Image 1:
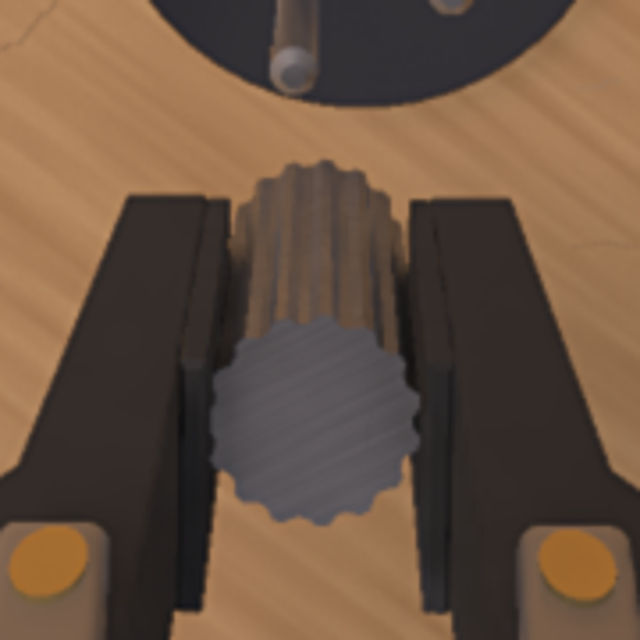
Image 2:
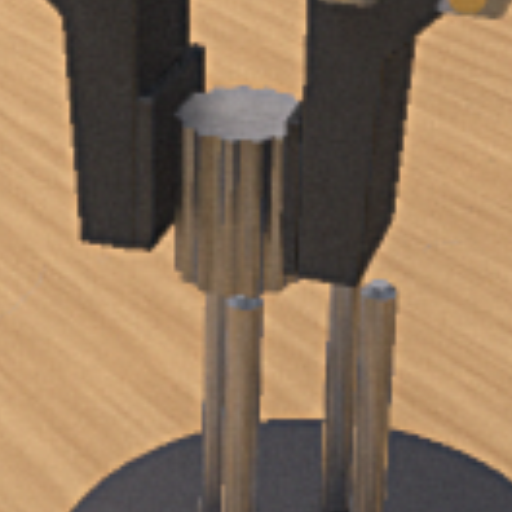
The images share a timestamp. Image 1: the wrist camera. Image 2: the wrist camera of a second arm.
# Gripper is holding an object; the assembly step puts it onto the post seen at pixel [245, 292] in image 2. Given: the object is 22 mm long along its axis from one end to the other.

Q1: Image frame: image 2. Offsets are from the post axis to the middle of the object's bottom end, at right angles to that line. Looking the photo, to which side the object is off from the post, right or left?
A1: Left
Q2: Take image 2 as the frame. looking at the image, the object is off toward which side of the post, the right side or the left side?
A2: the left side
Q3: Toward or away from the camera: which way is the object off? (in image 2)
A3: Toward the camera
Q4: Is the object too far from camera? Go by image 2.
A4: No
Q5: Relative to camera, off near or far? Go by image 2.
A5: Near
